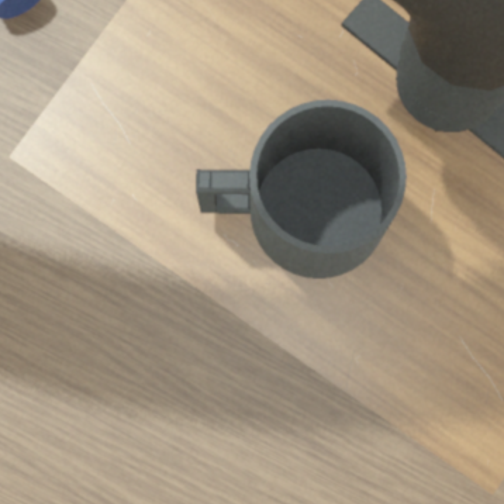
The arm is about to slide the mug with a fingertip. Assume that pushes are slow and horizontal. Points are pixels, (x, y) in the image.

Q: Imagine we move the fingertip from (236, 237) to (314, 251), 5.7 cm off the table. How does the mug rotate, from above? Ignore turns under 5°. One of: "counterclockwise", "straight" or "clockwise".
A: counterclockwise
